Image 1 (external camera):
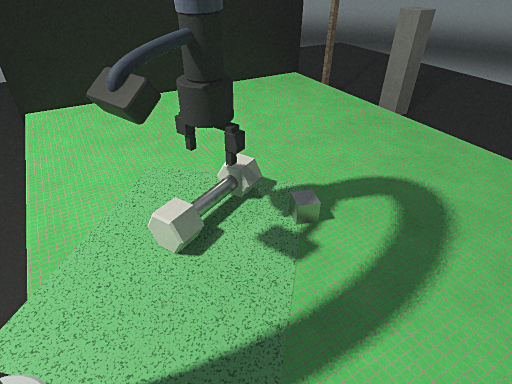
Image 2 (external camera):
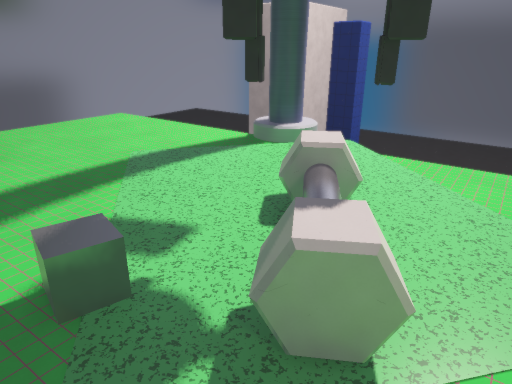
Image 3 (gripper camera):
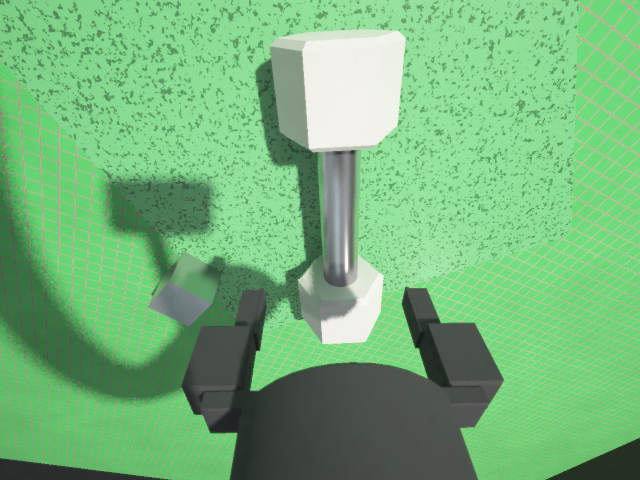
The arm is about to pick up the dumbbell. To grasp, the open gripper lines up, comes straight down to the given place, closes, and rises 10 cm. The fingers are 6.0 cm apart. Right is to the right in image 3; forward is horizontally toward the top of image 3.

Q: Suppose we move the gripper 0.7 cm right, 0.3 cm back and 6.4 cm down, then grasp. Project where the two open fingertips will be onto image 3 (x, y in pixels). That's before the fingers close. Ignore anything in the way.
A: (289, 221) and (389, 220)

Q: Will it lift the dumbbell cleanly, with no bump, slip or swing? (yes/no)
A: no

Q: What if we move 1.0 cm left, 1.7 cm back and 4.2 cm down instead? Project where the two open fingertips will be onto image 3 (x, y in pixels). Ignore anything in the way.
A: (259, 263) and (364, 262)

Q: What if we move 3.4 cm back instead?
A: (272, 344) and (392, 342)

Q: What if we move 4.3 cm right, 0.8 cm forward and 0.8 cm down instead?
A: (362, 267) and (496, 266)
